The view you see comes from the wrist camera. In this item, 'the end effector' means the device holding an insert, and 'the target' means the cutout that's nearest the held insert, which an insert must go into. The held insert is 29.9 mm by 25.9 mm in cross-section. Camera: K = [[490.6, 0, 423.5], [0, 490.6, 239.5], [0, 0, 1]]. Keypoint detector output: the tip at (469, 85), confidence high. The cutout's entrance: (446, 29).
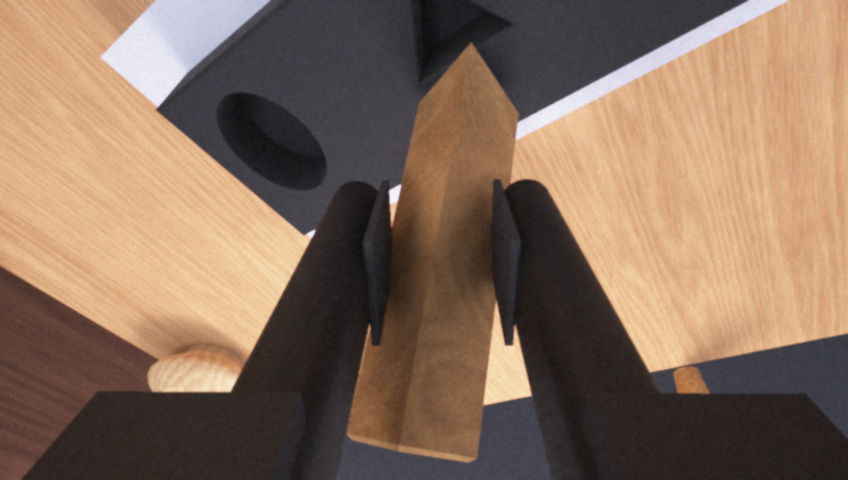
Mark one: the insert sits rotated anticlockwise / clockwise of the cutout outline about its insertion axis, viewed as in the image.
clockwise
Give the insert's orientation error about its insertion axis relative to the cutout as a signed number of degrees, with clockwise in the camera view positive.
35°
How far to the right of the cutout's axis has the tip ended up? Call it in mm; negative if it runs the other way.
6.8
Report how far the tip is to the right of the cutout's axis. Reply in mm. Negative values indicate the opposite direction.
6.8
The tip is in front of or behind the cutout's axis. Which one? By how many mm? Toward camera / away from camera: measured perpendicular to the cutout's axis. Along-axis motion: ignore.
behind, 13.6 mm
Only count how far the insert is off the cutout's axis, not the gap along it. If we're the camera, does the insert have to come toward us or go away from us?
toward us
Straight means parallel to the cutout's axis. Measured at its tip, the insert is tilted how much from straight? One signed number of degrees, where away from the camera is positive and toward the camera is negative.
-22°
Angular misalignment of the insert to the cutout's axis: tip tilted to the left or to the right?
right
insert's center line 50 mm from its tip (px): (441, 248)
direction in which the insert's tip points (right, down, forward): [0.17, -0.91, 0.38]
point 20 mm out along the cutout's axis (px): (444, 63)
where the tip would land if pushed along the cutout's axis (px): (469, 76)
